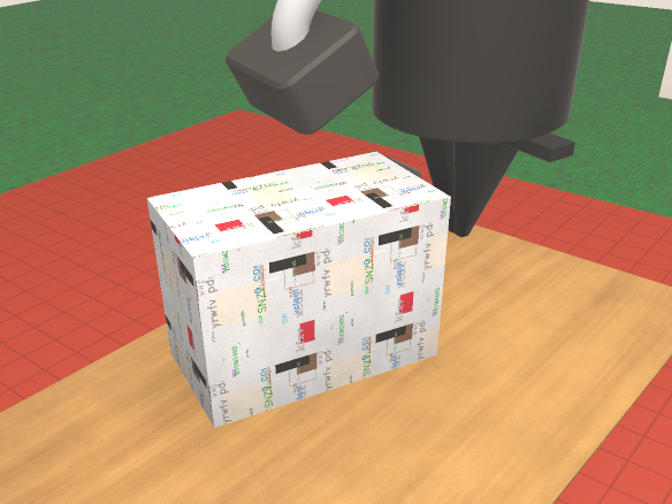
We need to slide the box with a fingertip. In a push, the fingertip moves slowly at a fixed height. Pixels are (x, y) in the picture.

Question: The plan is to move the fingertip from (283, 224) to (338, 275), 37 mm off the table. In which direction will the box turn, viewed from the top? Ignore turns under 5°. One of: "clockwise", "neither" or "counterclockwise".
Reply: clockwise
